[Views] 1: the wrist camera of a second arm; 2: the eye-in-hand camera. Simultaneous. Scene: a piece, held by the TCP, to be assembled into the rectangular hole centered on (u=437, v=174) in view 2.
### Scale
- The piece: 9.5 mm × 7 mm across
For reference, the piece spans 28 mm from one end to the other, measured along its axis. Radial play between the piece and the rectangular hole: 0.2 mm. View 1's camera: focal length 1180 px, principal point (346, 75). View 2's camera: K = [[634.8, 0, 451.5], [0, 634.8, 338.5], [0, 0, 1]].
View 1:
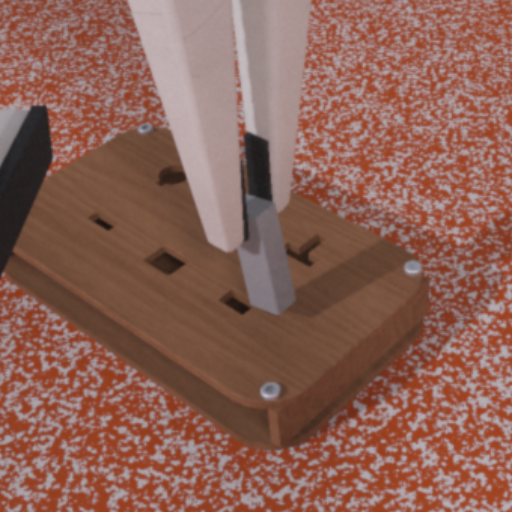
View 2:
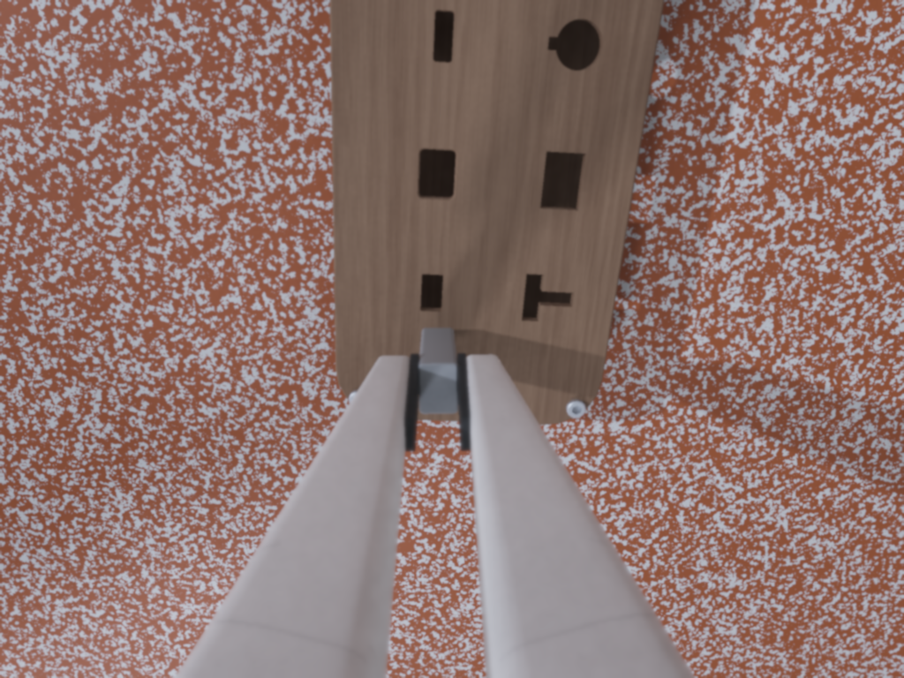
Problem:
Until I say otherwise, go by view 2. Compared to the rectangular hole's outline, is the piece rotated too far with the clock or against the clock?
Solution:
against

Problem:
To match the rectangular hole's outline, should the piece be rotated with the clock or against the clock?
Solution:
with

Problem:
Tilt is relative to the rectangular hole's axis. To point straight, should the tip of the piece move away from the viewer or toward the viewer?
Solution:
toward

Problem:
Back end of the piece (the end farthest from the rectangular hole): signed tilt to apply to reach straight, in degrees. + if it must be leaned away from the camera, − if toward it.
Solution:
8°

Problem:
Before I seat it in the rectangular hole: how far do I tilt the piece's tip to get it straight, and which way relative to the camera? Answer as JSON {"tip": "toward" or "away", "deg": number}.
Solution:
{"tip": "toward", "deg": 8}

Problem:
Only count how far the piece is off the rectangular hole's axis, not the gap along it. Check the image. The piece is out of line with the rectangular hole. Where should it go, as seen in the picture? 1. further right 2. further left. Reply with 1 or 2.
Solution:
2

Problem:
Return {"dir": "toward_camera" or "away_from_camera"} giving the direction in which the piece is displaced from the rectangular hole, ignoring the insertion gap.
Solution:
{"dir": "away_from_camera"}
